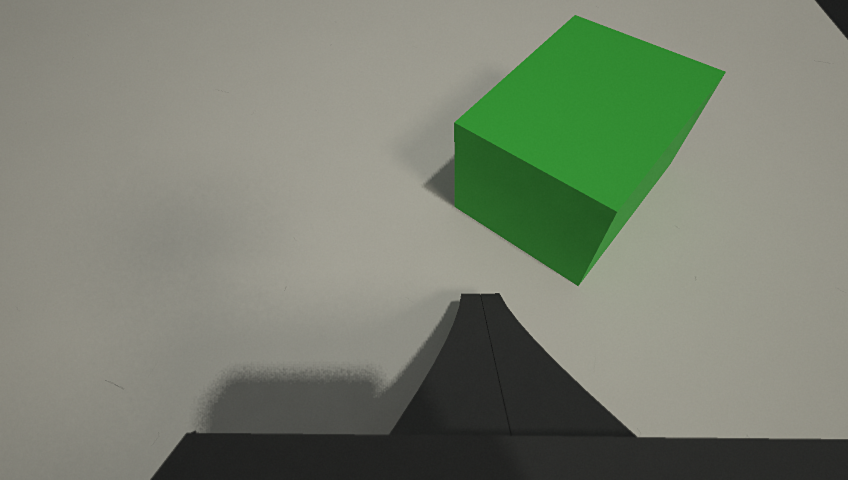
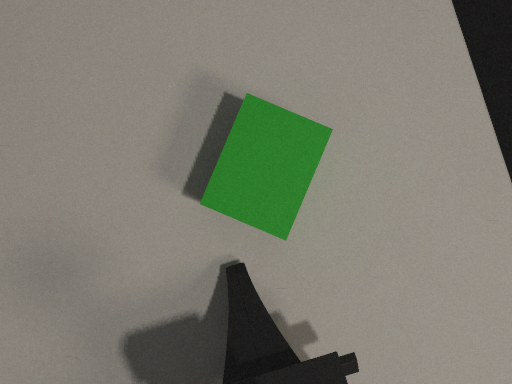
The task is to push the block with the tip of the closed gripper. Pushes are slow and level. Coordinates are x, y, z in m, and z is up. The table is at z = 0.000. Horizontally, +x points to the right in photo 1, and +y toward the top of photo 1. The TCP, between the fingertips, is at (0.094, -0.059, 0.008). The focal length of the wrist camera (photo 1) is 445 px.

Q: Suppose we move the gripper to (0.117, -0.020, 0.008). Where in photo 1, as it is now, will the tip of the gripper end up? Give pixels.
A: (533, 209)

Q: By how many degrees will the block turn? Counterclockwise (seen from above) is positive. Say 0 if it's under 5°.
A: 0
